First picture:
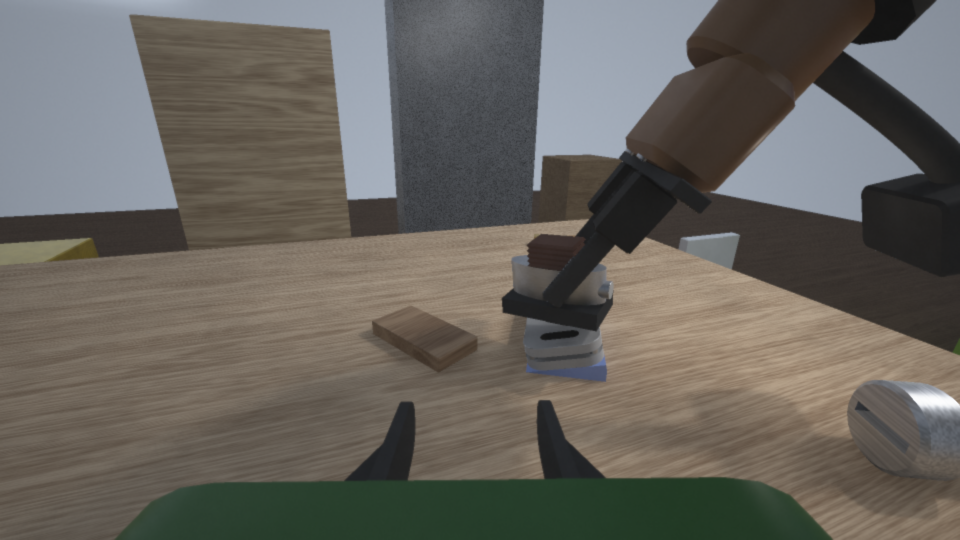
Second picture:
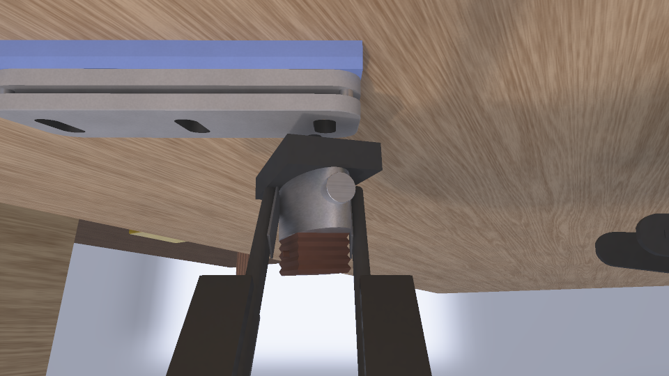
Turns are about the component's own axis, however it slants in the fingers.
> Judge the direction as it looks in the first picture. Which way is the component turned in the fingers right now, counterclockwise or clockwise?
clockwise

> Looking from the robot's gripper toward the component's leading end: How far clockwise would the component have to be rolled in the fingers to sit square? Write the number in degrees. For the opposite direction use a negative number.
-21

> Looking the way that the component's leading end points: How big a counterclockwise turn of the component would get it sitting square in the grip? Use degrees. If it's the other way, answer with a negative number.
21

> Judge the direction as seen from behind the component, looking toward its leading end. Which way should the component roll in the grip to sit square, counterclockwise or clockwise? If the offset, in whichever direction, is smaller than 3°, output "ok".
counterclockwise
